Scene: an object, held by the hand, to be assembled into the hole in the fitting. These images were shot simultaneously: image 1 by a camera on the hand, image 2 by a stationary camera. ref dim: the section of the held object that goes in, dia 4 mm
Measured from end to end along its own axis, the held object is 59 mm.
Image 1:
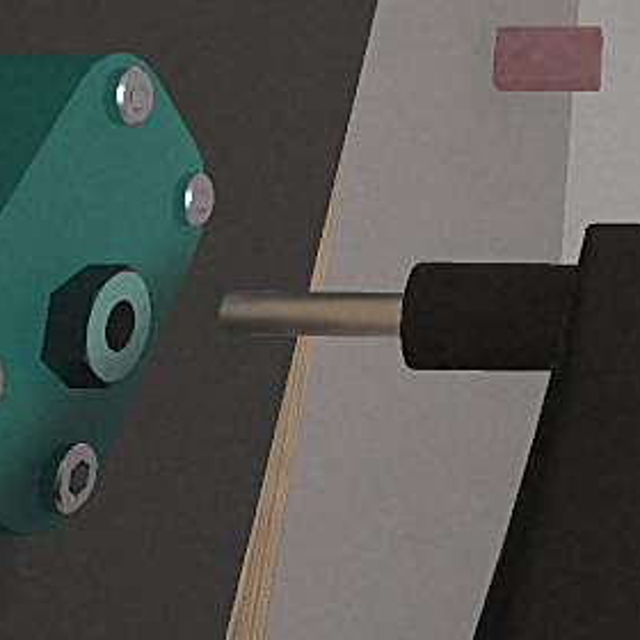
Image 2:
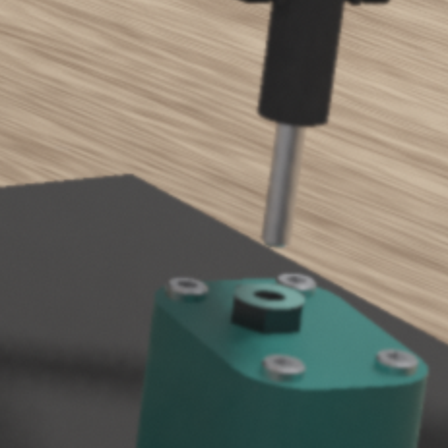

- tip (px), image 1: (224, 312)
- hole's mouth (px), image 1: (119, 325)
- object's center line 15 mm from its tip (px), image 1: (384, 314)
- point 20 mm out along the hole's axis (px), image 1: (339, 328)
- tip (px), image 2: (275, 244)
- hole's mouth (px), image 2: (269, 295)
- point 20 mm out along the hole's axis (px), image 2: (288, 155)
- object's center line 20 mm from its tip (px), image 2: (294, 102)
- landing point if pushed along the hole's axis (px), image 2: (267, 302)
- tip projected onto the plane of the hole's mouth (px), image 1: (136, 311)

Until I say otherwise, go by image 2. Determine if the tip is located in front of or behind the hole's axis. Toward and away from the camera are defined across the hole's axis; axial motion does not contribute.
in front

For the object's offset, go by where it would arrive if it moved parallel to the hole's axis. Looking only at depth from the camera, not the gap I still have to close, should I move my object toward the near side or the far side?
Toward the far side.

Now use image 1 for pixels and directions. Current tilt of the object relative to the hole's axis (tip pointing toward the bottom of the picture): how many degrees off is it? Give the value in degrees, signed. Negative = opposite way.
0
